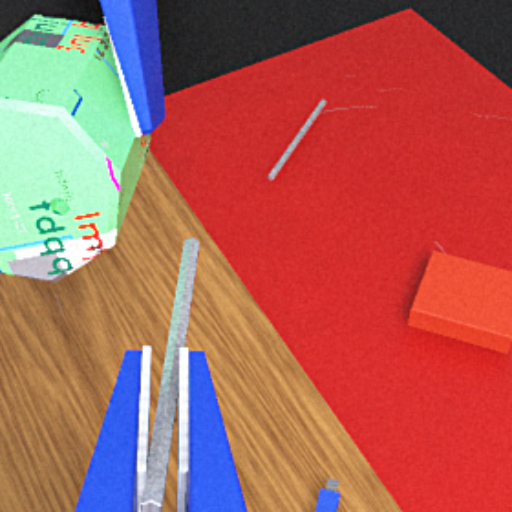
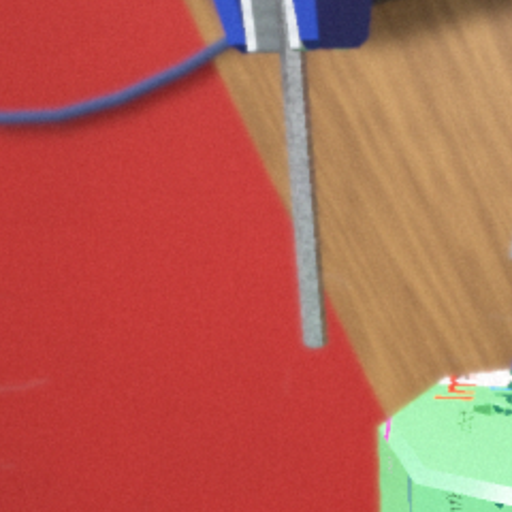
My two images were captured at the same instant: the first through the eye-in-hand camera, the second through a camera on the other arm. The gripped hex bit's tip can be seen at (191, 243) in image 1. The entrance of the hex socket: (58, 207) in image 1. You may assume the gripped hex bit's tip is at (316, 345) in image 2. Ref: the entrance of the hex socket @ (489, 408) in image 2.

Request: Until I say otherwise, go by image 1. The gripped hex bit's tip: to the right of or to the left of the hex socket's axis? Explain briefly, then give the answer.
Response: Leading end at (191, 243), hex socket at (58, 207)
Gap along the axis ≈ 3.5 mm
Pushed straight in, it lands at (194, 234)
Its miss has a component of 136.4 px to the right
Scale that way ≈ 5.33 px/mm
Offset = 136.4 / 5.33 = 25.6 mm
Final answer: right
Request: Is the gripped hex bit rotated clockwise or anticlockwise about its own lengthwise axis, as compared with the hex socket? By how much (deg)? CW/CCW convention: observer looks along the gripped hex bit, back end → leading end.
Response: Can't tell exactly from this view: somewhere between 44 deg clockwise and 15 deg clockwise. I'd look again from closer, or from another side.
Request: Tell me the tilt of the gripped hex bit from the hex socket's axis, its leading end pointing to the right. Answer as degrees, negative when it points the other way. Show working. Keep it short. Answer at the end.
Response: Leading end at (191, 243)
50 mm back along its center line: (163, 431)
If it were straight, that would be at (148, 423)
The difference has a component of 16.9 px to the right
At about 6.83 px/mm, that's 16.9 / 6.83 = 2.5 mm
Its back end leans asin(2.5 / 50) = 3° that way, so its leading end points to the left
Final answer: -3
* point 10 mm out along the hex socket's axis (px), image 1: (46, 235)
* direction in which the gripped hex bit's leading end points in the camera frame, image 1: [0.08, -0.56, 0.83]
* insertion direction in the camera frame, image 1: [0.12, -0.53, 0.84]
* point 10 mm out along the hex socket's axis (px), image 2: (490, 333)
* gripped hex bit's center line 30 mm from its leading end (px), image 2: (297, 113)
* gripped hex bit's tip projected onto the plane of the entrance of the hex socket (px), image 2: (317, 369)
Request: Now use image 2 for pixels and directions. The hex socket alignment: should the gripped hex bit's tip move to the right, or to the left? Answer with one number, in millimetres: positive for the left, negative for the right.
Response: -22.0
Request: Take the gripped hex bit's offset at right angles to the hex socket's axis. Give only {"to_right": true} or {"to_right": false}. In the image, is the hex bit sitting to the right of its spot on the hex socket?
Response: {"to_right": false}
